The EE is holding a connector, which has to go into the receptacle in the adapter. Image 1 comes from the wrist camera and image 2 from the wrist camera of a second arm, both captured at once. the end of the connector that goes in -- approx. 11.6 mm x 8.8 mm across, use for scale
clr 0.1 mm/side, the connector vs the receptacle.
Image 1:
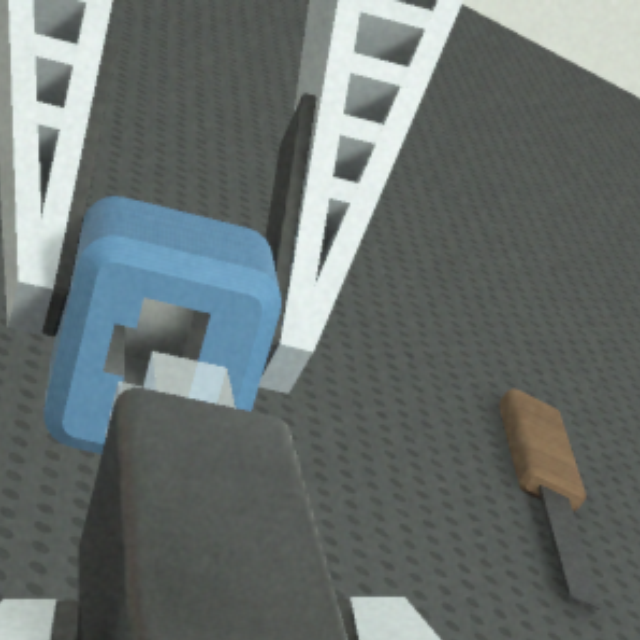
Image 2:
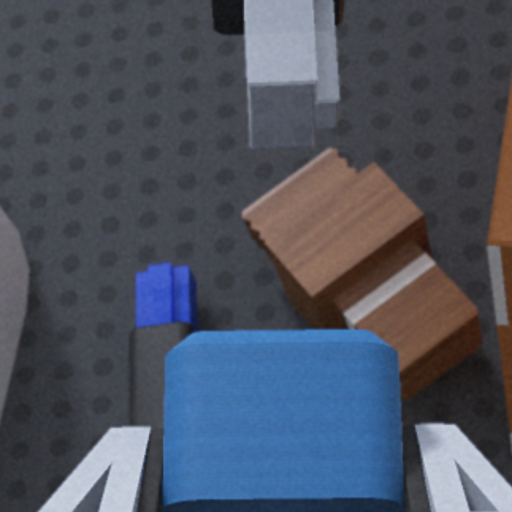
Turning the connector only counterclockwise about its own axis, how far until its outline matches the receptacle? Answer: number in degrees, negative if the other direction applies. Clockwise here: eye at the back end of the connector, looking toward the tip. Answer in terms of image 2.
-0.2
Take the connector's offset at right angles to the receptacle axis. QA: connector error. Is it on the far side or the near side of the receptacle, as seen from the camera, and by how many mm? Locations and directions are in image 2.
Near side, 3.9 mm
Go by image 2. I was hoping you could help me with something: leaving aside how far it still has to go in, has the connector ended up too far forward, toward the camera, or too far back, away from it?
forward
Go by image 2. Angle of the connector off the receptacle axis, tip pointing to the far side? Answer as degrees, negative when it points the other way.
0.6
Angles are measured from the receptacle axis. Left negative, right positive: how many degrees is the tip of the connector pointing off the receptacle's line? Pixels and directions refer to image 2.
1.9°
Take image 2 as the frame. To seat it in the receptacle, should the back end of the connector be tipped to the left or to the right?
right
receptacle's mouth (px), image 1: [163, 360]
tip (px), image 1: [173, 419]
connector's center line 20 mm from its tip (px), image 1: [186, 519]
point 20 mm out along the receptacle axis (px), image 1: [165, 440]
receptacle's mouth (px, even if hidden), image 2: [281, 367]
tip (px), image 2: [282, 117]
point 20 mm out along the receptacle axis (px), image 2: [279, 180]
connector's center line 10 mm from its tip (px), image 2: [278, 30]
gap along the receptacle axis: 24.6 mm
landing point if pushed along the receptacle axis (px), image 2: [285, 351]
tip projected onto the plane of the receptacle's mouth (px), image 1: [169, 323]
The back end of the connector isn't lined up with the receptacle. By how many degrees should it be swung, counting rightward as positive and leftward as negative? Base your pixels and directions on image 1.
-2.0°
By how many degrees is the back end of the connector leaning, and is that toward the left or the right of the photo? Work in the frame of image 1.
2.0°, toward the right.
